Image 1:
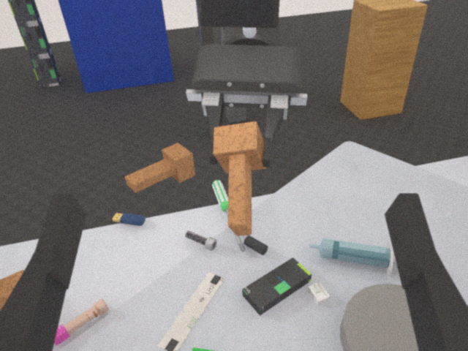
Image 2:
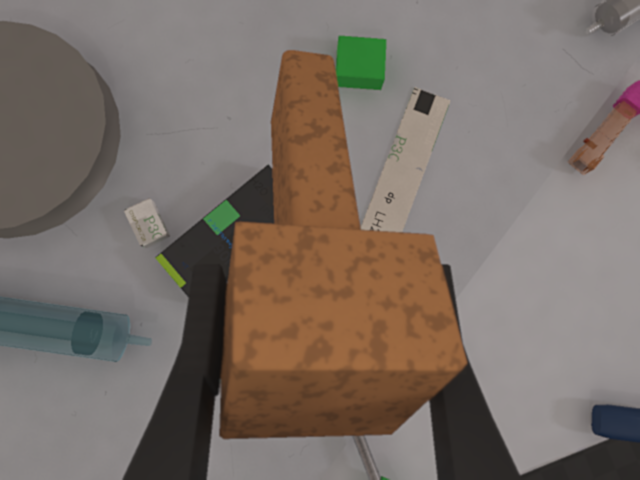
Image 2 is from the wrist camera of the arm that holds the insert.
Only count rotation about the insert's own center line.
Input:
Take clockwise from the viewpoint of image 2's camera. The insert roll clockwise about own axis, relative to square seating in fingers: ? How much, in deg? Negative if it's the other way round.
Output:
+12

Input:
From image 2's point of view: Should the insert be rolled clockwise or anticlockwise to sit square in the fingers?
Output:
anticlockwise
